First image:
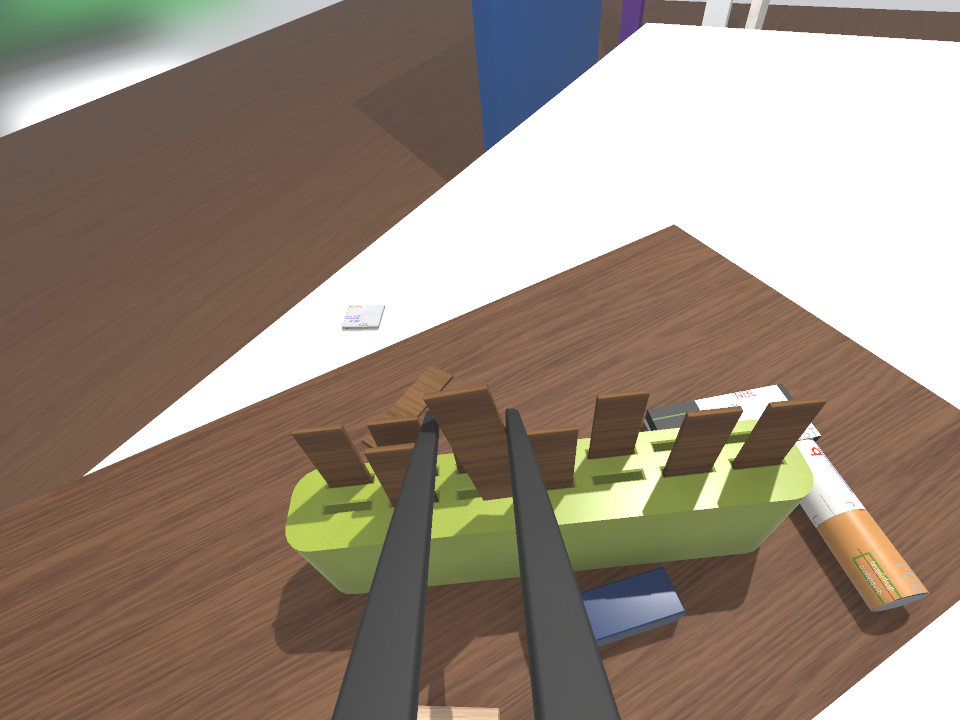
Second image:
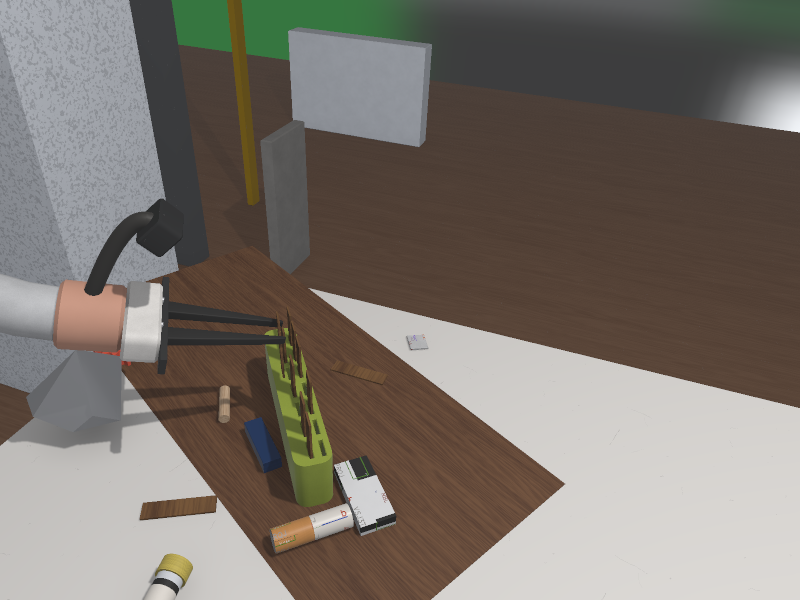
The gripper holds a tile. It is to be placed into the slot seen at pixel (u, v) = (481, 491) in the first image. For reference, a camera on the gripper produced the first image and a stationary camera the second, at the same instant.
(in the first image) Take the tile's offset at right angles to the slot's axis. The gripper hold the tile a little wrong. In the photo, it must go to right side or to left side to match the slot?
Left side

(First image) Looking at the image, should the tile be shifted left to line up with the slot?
Yes

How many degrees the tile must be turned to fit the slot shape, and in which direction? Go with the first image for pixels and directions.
3° counterclockwise

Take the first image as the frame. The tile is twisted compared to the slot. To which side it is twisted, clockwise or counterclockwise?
Clockwise

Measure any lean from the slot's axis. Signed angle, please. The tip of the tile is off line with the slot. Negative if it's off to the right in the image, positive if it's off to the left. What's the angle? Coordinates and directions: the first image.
-9°

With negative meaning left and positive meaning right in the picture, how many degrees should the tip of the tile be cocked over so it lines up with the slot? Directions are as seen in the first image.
-9°

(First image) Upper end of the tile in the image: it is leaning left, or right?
left

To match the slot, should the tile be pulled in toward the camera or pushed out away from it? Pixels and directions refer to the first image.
Pushed out

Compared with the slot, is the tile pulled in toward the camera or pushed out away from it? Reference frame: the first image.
Pulled in
